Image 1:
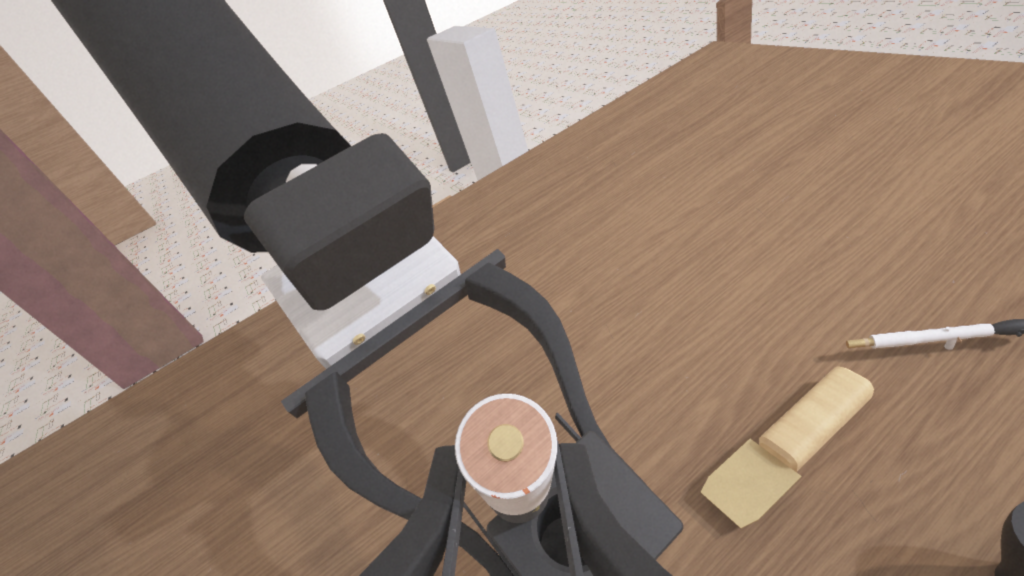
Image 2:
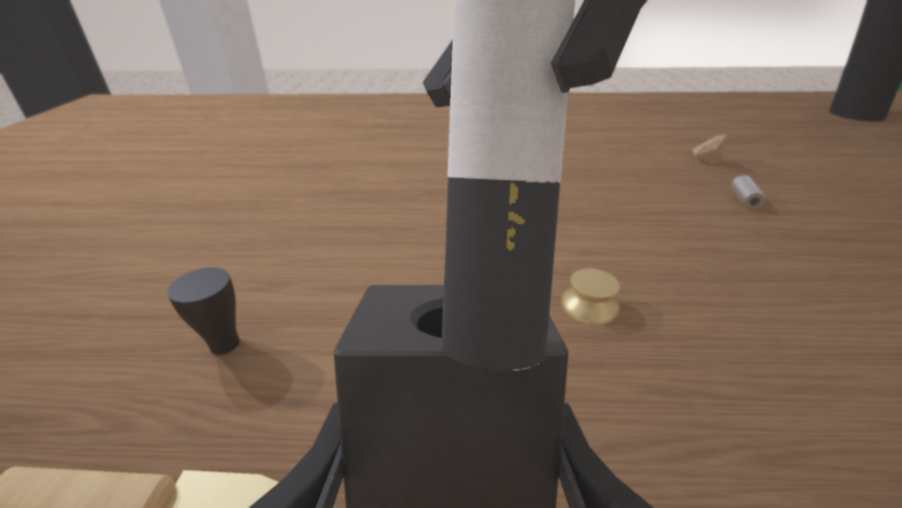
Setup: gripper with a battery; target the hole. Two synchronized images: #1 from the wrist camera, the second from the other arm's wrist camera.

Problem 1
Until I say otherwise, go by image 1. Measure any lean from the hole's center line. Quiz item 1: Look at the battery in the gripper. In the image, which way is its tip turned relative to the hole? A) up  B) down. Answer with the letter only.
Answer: A
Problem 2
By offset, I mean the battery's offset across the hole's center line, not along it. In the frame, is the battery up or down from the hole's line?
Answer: It's up from the line in the frame.
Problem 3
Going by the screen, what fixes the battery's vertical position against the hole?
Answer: Bring it lower
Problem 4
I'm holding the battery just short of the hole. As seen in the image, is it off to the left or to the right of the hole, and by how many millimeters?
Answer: To the left, 15.0 mm
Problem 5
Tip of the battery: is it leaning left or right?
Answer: Left.
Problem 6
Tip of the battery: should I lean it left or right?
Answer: Right.
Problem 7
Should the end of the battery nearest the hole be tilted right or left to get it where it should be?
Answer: right
